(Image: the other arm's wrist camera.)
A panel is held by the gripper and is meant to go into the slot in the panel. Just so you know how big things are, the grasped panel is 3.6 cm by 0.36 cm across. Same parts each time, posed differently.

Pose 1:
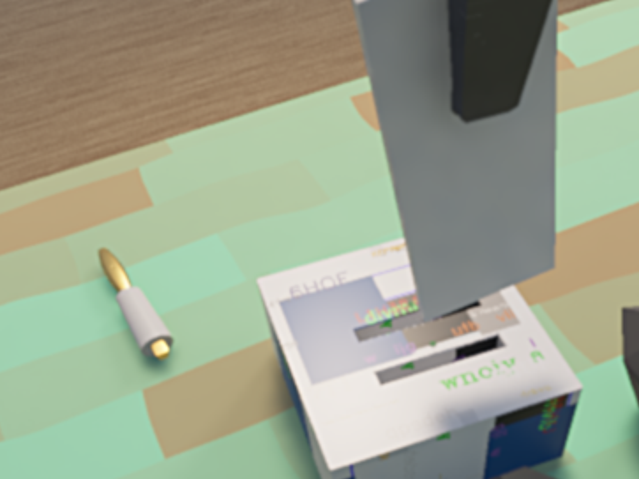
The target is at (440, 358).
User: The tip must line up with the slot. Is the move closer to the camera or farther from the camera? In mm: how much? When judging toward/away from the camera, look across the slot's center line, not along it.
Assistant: 4.8 mm closer
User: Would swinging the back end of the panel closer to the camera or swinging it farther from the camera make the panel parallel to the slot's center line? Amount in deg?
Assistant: 3.8° farther
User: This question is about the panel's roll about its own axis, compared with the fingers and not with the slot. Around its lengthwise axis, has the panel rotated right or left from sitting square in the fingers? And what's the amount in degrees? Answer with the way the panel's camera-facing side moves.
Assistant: 0.0°
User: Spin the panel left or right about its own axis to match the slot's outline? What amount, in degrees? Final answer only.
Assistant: 0.0°
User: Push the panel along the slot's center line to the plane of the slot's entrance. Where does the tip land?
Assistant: (481, 348)

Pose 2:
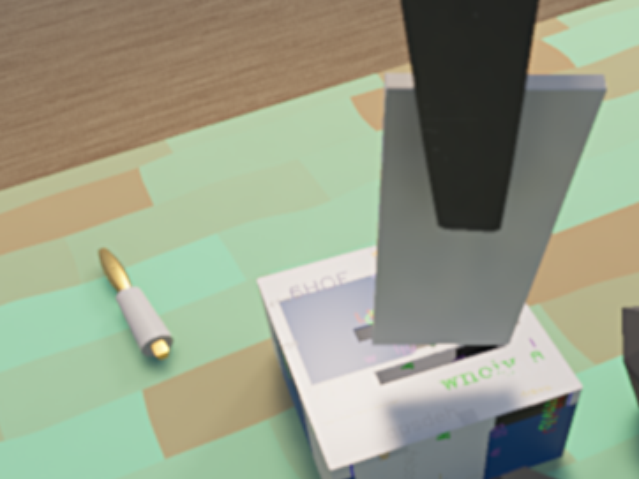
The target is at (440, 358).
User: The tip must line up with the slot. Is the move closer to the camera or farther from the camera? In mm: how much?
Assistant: 3.6 mm farther
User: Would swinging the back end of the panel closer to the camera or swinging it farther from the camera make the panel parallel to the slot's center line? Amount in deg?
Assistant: 11.1° farther
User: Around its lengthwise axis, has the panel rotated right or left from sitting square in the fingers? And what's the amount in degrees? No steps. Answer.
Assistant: 13.9° right
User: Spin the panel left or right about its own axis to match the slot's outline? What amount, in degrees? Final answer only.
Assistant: 18.2° right
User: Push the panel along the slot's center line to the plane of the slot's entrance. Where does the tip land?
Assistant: (439, 368)

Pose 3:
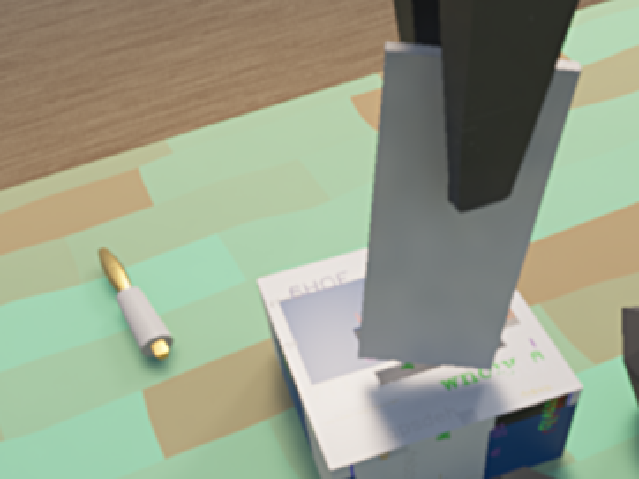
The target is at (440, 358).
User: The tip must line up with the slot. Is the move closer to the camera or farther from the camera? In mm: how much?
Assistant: 5.0 mm farther
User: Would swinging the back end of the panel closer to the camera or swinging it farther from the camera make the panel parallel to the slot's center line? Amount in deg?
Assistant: 3.1° closer
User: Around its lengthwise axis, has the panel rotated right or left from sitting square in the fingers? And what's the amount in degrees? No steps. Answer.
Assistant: 24.0° left
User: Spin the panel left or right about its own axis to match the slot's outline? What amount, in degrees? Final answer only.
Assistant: 22.5° right
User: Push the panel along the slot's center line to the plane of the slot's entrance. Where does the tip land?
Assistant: (424, 372)

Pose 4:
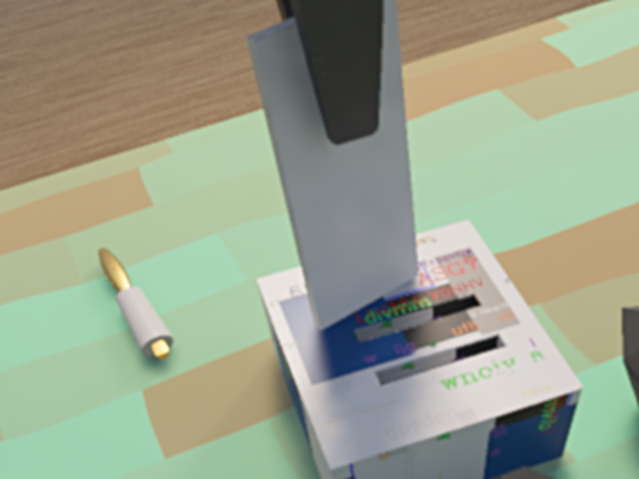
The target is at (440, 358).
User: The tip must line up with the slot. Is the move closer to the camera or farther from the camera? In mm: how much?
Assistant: 23.6 mm closer
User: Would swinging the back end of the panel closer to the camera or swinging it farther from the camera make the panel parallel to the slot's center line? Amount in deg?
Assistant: 4.2° closer
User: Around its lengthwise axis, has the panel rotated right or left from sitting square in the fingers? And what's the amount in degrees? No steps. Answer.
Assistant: 16.1° right
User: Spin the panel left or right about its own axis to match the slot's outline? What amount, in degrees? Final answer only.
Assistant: 16.1° left
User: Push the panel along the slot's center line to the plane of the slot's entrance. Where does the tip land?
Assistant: (368, 300)

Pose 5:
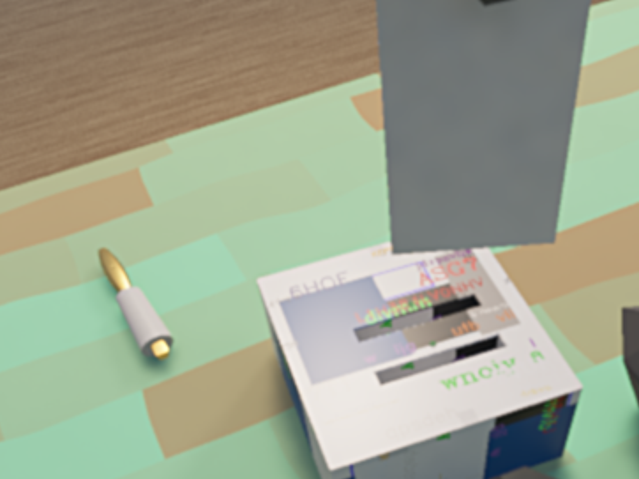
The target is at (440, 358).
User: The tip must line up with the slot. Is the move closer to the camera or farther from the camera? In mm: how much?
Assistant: 5.7 mm farther
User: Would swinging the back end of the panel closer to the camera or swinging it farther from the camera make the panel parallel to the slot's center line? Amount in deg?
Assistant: 3.0° closer
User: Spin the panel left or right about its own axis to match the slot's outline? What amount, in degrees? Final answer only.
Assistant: 17.8° right
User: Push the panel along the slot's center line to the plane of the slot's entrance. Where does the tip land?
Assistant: (462, 375)

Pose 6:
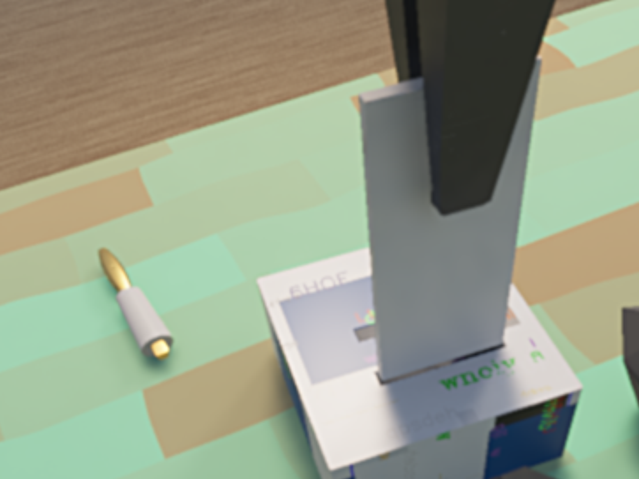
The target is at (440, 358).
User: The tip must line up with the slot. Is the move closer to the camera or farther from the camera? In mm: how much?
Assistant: 0.0 mm
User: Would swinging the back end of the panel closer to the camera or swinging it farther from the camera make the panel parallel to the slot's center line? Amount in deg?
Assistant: 0.0°
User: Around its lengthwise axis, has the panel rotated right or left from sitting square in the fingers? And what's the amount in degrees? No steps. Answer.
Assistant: 0.0°
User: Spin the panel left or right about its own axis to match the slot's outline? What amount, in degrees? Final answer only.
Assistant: 0.0°
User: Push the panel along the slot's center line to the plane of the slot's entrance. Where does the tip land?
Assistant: (440, 358)

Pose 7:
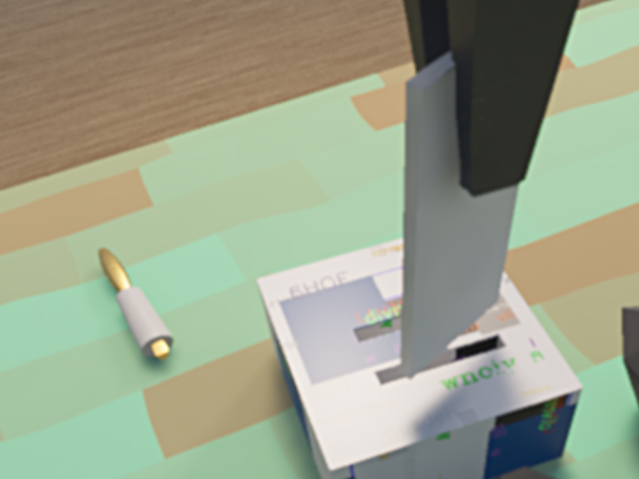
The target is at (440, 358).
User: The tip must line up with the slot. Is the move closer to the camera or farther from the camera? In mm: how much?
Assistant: 1.3 mm farther
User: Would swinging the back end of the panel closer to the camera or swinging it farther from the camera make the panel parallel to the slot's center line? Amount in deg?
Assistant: 3.1° farther
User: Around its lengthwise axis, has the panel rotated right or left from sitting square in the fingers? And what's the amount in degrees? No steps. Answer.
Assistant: 27.1° right
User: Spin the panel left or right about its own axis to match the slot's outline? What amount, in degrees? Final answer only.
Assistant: 27.0° left
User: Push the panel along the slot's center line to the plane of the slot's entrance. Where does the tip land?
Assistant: (449, 362)

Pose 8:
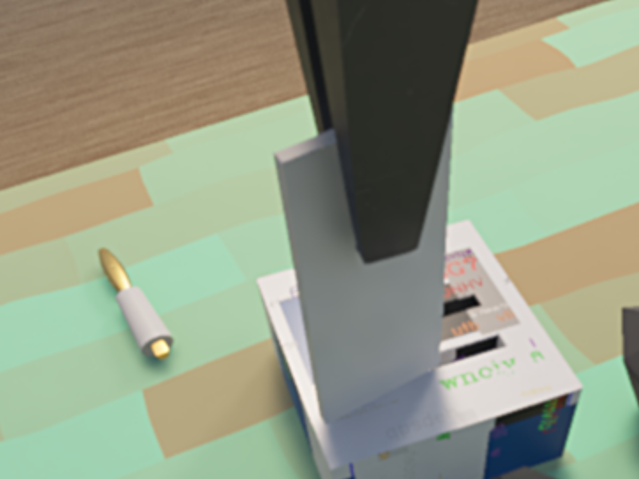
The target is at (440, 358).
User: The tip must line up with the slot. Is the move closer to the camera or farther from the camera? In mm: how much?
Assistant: 11.1 mm farther
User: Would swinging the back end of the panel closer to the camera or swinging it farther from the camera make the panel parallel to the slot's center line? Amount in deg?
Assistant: 2.0° farther
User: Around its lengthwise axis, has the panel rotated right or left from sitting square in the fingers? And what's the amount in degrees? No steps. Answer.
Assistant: 11.9° right
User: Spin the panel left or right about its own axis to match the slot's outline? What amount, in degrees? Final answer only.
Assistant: 11.9° left
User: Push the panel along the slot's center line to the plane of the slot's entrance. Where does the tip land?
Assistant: (380, 391)
